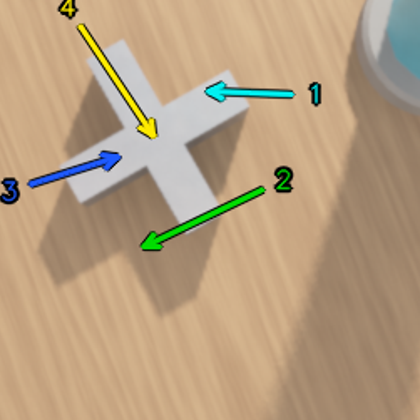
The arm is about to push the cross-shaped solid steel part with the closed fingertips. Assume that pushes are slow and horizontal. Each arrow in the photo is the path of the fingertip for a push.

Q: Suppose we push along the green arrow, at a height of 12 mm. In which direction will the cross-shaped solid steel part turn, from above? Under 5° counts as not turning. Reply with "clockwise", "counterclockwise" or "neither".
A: clockwise
